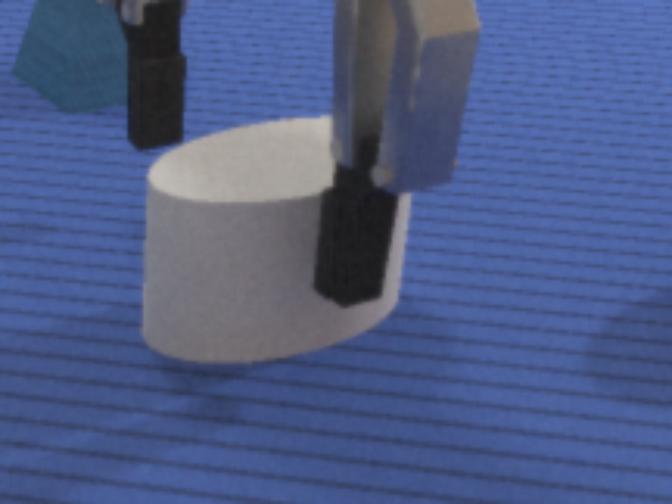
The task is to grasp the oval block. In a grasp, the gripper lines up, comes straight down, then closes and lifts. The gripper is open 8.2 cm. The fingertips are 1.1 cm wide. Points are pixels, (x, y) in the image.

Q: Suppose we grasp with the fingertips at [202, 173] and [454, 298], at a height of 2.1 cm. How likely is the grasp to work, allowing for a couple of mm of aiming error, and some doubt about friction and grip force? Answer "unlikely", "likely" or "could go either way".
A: likely
